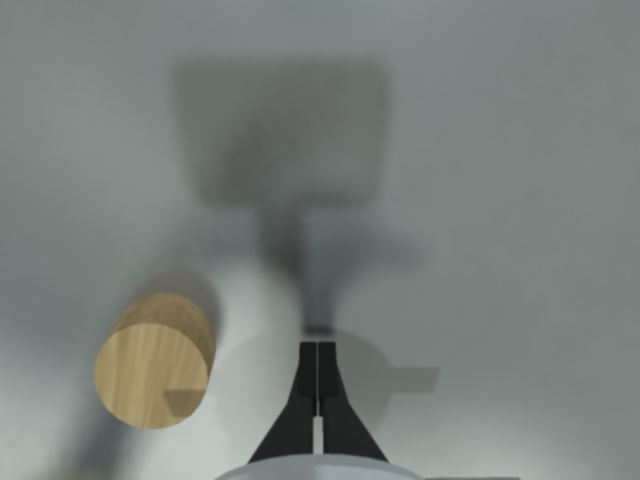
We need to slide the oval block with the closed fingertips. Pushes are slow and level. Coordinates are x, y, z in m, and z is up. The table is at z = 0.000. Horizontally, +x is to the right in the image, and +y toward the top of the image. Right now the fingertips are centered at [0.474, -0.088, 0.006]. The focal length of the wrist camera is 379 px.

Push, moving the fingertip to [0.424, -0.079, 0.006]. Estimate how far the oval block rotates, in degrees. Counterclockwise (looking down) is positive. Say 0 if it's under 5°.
19
